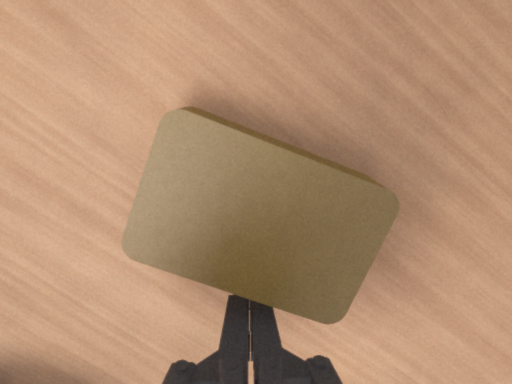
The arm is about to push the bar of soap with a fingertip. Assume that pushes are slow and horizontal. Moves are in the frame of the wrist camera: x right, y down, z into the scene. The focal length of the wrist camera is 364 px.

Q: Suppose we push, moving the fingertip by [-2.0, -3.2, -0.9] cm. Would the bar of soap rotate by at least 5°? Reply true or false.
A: true
